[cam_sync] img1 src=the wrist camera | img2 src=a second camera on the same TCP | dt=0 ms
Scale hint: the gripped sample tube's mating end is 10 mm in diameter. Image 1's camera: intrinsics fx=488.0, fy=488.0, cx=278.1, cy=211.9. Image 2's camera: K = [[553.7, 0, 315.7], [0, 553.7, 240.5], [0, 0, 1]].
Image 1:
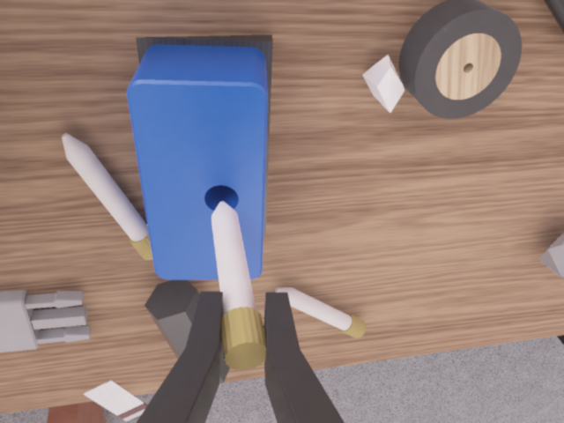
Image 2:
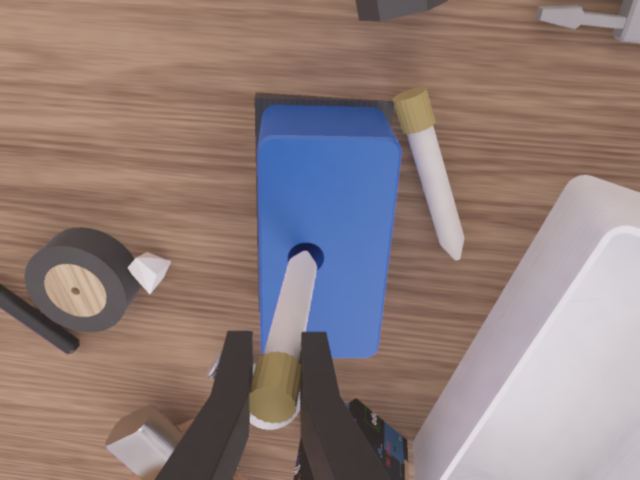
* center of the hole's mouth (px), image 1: (221, 199)
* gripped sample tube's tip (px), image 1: (222, 204)
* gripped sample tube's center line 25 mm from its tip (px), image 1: (229, 245)
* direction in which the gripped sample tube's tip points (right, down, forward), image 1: [-0.18, -0.60, 0.78]
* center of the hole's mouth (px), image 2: (305, 258)
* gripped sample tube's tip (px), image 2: (305, 253)
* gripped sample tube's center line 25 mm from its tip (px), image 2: (296, 294)
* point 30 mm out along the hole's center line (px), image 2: (308, 308)
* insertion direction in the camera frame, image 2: [-0.05, -0.49, 0.87]
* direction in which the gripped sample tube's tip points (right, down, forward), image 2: [0.10, -0.50, 0.86]
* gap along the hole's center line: 0.3 mm
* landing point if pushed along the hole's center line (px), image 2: (305, 253)
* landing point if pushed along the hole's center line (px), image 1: (222, 203)

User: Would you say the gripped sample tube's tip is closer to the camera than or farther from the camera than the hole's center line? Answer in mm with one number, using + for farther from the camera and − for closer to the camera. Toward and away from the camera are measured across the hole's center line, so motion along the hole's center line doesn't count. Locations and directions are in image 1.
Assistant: 2.1

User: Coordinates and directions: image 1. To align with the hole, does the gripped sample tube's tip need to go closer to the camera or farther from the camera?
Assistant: closer

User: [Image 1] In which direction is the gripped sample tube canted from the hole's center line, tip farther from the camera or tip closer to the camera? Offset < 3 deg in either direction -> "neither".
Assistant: neither

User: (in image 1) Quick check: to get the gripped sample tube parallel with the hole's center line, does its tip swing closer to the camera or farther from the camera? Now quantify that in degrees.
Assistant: 1 deg closer

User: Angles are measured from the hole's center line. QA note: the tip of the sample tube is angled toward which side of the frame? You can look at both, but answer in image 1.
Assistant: Left

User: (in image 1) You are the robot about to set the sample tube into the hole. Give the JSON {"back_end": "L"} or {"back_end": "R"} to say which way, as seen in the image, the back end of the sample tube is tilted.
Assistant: {"back_end": "R"}

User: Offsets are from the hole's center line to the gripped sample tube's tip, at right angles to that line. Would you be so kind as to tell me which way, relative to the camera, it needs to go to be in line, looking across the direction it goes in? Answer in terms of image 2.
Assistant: Away from the camera

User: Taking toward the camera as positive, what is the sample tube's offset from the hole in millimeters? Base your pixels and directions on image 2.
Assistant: 2.1 mm
